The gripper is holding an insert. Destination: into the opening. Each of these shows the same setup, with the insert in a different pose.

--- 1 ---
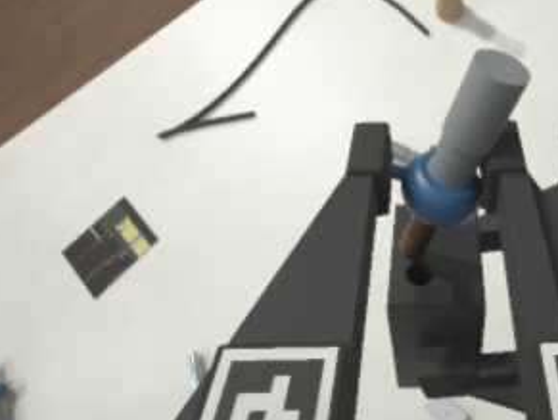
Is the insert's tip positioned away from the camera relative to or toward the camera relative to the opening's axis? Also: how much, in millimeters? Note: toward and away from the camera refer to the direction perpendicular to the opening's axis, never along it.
away, 4 mm
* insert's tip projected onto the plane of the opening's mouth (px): x=411, y=257

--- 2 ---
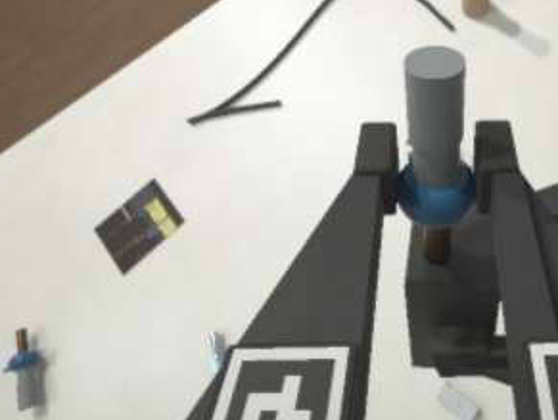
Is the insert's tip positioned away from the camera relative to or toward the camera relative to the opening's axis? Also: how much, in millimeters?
0 mm
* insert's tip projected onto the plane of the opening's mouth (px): x=437, y=252

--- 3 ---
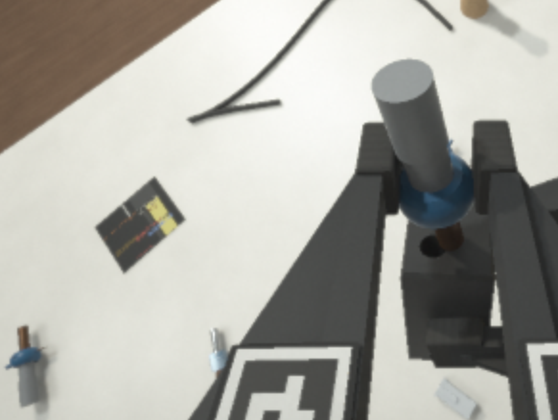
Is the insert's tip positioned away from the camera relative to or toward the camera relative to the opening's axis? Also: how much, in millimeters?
away, 1 mm
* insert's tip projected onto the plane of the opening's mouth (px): x=451, y=241

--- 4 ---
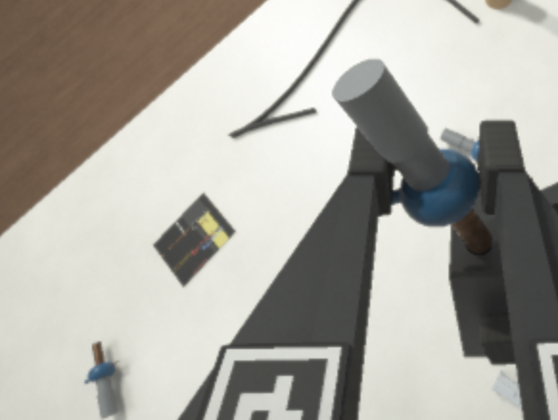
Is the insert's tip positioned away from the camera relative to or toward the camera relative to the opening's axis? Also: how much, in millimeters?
toward, 1 mm
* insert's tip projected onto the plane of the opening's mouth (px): x=481, y=247

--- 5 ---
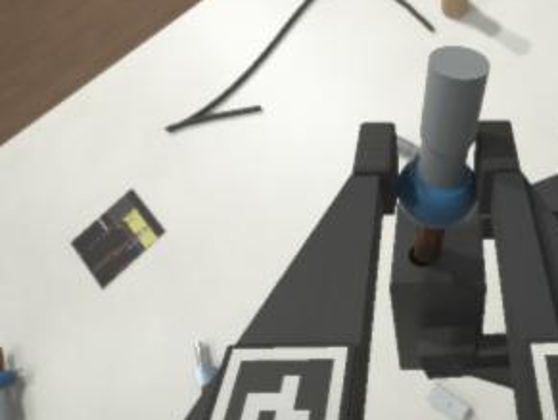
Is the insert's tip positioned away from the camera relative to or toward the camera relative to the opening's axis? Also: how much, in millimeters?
0 mm
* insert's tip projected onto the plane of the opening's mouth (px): x=427, y=253

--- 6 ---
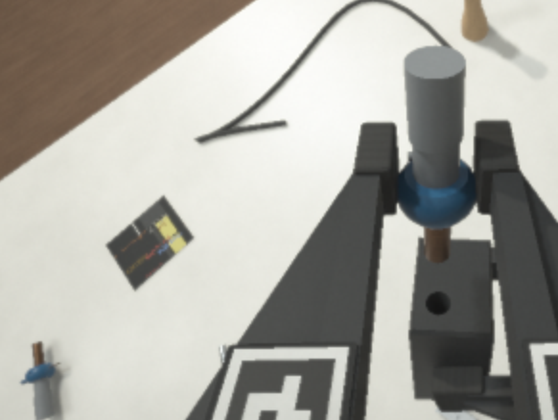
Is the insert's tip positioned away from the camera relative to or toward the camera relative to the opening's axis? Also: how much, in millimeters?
0 mm
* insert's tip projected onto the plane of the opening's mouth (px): x=438, y=302
